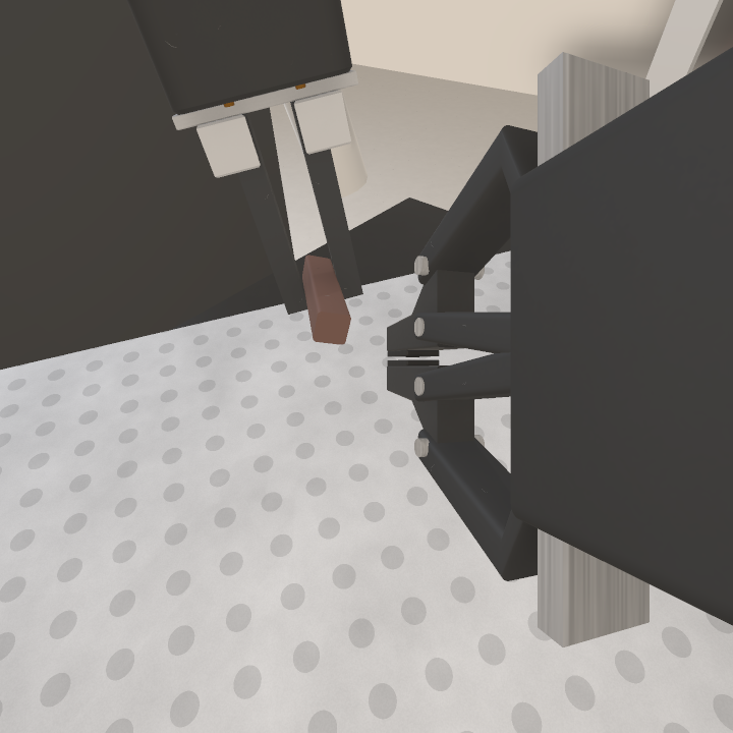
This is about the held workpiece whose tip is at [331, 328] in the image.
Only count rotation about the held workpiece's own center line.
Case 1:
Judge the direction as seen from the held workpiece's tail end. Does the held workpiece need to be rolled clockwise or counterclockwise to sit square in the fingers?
clockwise
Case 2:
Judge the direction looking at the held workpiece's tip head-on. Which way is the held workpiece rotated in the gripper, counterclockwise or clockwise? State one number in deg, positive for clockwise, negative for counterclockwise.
26
